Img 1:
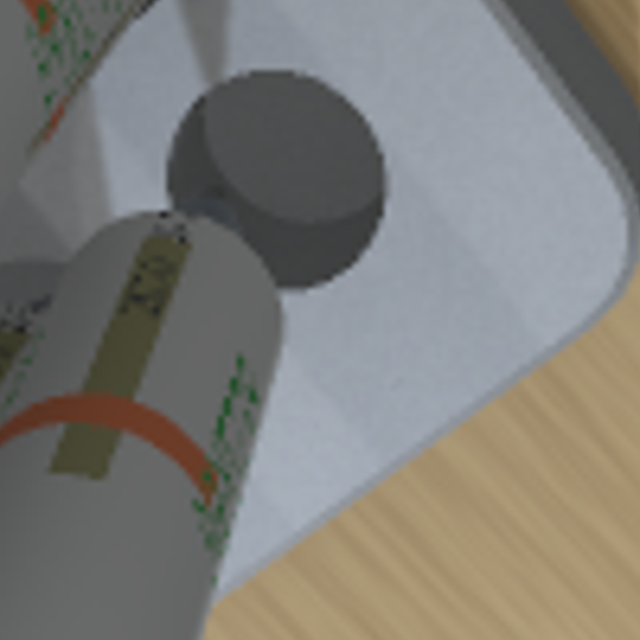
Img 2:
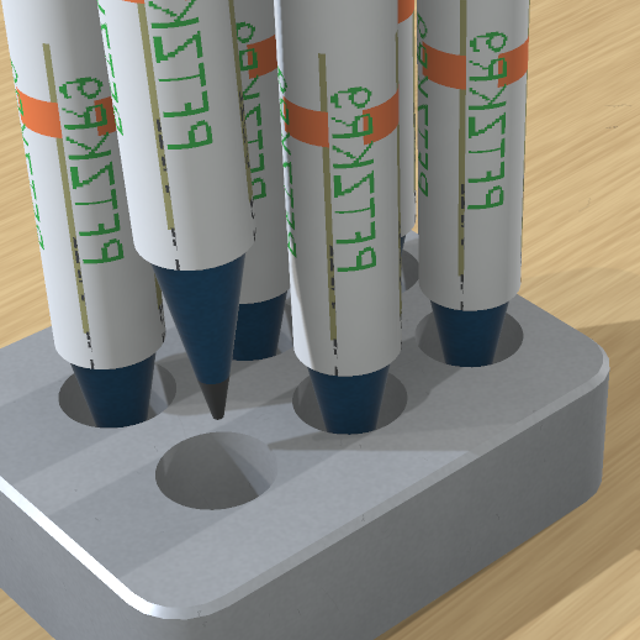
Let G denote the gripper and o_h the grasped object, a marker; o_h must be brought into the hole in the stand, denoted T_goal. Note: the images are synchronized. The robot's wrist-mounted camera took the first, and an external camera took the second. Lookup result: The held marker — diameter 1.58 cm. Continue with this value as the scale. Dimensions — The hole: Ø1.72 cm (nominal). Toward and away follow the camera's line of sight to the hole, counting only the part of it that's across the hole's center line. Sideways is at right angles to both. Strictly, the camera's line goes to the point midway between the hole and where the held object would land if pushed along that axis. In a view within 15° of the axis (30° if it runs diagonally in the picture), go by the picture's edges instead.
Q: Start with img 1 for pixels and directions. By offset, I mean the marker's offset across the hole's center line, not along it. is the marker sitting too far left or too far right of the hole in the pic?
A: too far left

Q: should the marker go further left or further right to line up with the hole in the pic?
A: further right

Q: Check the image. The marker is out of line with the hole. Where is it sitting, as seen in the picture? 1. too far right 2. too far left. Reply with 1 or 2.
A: 2

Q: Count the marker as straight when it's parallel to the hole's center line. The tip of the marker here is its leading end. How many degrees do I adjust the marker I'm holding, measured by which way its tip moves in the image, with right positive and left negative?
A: 2°
